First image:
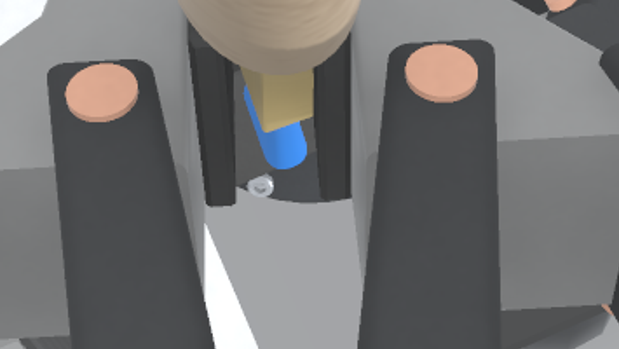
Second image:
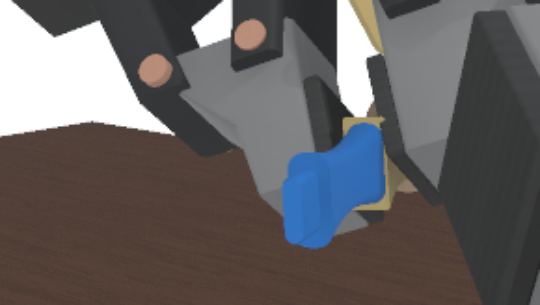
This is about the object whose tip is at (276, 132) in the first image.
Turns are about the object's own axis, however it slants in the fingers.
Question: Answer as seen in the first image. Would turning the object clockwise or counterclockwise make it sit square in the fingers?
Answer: Clockwise

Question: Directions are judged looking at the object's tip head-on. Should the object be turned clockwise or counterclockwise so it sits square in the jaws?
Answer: Counterclockwise

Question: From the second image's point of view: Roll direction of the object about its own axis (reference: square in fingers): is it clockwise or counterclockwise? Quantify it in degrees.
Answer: Clockwise, 16 deg
